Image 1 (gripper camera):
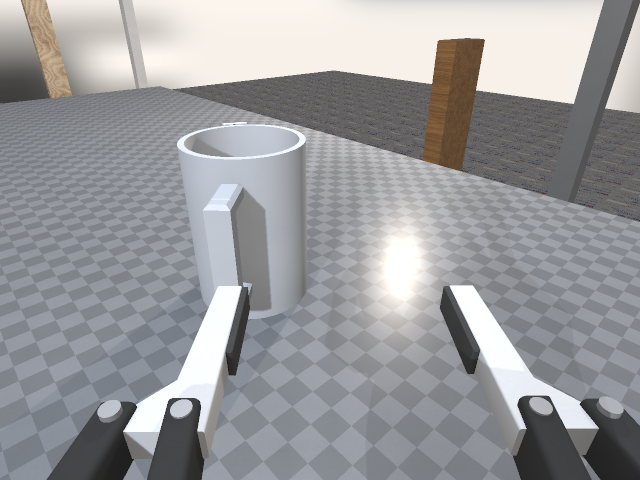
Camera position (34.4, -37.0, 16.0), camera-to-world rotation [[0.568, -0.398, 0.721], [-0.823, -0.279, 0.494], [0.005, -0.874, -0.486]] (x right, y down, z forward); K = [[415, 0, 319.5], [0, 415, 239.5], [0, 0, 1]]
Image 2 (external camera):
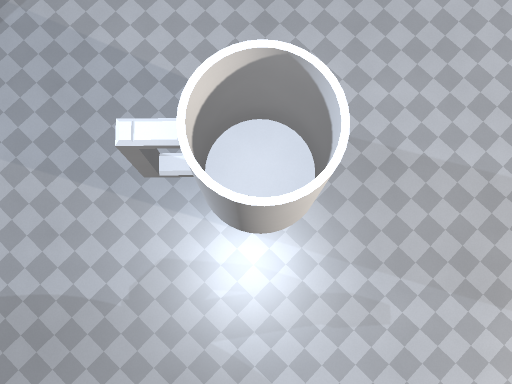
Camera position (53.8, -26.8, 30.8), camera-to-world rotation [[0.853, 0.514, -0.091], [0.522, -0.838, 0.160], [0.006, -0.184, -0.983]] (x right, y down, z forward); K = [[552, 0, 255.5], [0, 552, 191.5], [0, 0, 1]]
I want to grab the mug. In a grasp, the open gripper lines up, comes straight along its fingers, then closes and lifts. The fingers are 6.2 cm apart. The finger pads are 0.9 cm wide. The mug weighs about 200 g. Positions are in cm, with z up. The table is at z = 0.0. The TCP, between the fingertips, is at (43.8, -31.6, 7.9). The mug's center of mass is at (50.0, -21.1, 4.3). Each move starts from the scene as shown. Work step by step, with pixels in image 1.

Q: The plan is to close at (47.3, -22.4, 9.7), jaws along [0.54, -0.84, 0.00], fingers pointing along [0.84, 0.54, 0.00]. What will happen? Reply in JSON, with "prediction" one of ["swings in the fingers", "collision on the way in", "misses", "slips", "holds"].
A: Open fingertips: (154, 160) and (285, 163)
Their height above the table: 9.7 cm
Way in: clear.
Between the pads: nothing. They close 0.2 cm short of it.
Answer: {"prediction": "misses"}

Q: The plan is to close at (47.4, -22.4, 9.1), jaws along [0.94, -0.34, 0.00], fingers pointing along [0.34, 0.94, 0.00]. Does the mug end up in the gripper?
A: Open fingertips: (156, 186) and (277, 161)
Their height above the table: 9.1 cm
Way in: a finger hits the mug at (285, 171).
Answer: No.
